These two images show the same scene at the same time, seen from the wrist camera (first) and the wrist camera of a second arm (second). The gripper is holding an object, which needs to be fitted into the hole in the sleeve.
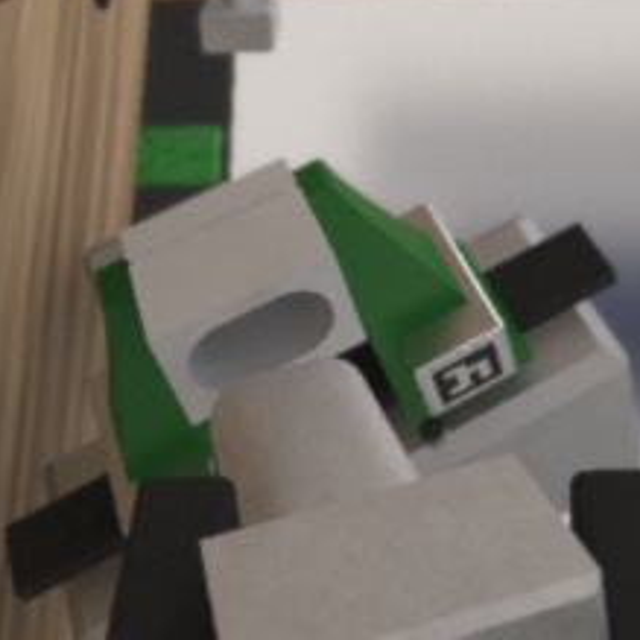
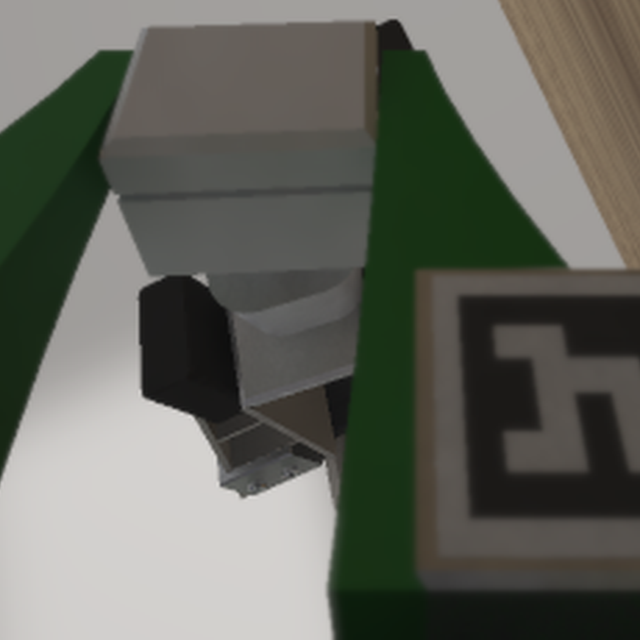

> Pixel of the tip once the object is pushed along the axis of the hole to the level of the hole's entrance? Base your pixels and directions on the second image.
(273, 205)
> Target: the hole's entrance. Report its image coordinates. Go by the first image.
(262, 341)
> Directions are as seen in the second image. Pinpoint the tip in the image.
(283, 255)
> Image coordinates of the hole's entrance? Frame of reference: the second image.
(274, 203)
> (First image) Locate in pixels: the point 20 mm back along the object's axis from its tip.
(326, 503)
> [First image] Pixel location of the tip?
(289, 410)
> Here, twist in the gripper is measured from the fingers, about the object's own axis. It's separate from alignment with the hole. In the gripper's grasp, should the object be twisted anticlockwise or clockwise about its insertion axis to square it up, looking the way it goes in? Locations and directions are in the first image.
Clockwise
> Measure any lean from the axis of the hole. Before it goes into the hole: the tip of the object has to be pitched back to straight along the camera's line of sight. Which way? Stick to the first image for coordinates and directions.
Toward the lens
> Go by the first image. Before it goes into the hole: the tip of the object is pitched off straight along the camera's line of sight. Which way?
Away from the lens
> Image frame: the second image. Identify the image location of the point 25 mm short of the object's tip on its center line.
(299, 281)
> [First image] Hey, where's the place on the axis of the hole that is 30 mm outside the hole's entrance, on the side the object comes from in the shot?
(336, 533)
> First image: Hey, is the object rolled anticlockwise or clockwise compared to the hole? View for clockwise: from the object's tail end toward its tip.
clockwise
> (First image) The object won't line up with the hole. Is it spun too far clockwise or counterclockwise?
It's spun 14° too far clockwise.
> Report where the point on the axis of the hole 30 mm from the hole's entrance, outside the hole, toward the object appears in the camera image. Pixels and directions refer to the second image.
(296, 316)
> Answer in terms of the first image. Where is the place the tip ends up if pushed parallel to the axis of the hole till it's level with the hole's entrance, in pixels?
(263, 342)
